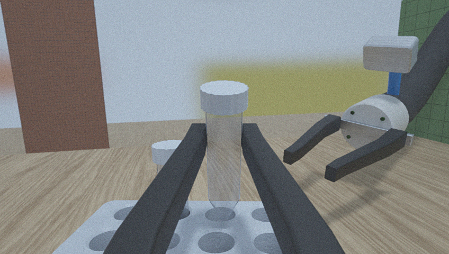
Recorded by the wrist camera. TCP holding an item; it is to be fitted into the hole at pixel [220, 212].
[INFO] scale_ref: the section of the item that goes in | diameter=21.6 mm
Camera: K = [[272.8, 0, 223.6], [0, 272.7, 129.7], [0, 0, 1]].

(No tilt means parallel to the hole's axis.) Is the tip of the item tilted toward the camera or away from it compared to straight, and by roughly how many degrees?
Away from the camera, 15°
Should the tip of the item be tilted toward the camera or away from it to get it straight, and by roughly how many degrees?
Toward the camera, 15°
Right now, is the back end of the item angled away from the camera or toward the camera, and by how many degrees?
Toward the camera, 15 degrees
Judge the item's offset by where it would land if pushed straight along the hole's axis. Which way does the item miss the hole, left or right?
right
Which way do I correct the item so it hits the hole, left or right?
left
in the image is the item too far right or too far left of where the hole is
too far right
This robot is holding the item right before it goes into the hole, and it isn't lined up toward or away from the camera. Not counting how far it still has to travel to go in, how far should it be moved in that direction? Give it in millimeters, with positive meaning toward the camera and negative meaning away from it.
-13.1 mm
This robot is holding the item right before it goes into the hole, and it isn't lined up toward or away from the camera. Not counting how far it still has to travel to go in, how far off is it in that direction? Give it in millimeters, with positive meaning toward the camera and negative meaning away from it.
+13.1 mm
